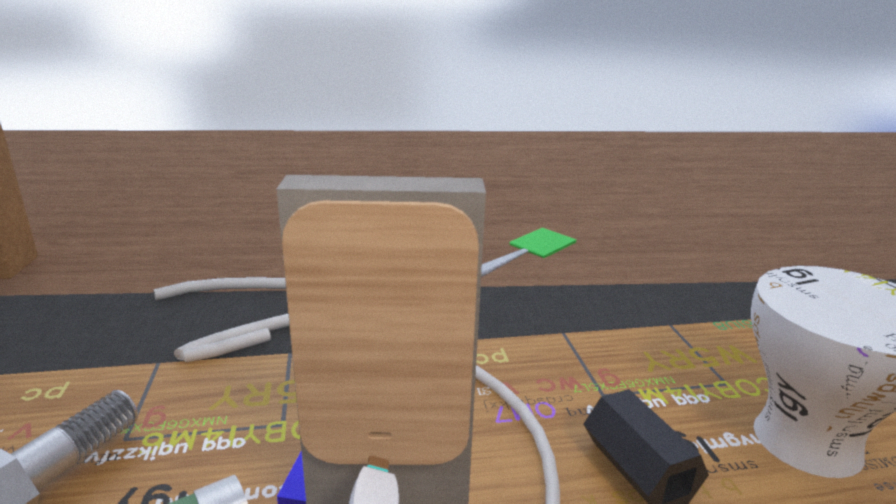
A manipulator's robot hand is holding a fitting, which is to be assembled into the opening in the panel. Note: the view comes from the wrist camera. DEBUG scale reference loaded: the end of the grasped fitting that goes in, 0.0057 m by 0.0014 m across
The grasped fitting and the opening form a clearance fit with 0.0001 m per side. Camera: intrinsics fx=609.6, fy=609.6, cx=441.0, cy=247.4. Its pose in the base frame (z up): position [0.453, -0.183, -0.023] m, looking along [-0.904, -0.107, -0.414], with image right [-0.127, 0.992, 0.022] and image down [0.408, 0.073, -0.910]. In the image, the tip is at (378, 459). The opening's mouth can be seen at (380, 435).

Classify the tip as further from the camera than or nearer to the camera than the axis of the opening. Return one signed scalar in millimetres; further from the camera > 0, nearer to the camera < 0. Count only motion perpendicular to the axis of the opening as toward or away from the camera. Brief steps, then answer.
Tip at (378, 459), opening at (380, 435)
Gap along the axis ≈ 4.9 mm
Pushed straight in, it lands at (380, 446)
Its miss has a component of 10.7 px further from the camera
Scale that way ≈ 2.83 px/mm
Offset = 10.7 / 2.83 = 3.8 mm
Final answer: 3.8
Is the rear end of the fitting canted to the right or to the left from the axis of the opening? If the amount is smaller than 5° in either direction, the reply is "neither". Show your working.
Tip at (378, 459)
10 mm back along its center line: (375, 490)
If it were straight, that would be at (375, 487)
The difference has a component of 0.0 px to the left
At about 3.94 px/mm, that's 0.0 / 3.94 = 0.0 mm
Its rear end leans asin(0.0 / 10) = 0° that way
Final answer: neither
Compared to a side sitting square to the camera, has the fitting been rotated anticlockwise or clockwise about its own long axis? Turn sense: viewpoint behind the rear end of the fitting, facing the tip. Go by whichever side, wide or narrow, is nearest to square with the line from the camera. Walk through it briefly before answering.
Across its tip, its midline runs from (368, 456) to (388, 461)
Square to the camera, that would run from (368, 458) to (389, 460)
So it's rolled about 14° clockwise
Final answer: clockwise
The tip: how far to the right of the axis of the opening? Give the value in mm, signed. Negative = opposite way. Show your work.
Tip at (378, 459), opening at (380, 435)
Gap along the axis ≈ 4.9 mm
Pushed straight in, it lands at (380, 446)
Its miss has a component of 1.4 px to the right
Scale that way ≈ 3.64 px/mm
Offset = 1.4 / 3.64 = 0.4 mm
Final answer: 0.4
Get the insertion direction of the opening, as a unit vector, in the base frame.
[-0.99, -0.14, 0.00]
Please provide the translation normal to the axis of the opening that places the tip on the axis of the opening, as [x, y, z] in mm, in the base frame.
[0.0, 0.0, 3.8]
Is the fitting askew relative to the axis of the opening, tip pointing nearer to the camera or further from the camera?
nearer
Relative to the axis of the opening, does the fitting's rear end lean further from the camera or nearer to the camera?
further
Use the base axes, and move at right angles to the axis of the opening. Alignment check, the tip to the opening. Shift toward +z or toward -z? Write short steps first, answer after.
Move to the right ≈ -0.4 mm, along [-0.14, 0.98, -0.11]
Move further from the camera ≈ -3.8 mm, along [0.01, -0.11, -0.99]
z: -0.4 × -0.11 + -3.8 × -0.99 = 3.8 mm
Final answer: +z
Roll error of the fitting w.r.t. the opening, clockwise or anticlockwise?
clockwise
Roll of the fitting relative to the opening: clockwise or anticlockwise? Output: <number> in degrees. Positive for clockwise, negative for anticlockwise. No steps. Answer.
20
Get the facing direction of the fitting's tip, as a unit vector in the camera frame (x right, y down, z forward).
[0.00, -0.48, 0.88]
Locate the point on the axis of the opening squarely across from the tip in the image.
(378, 448)
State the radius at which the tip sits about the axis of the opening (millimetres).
3.8 mm
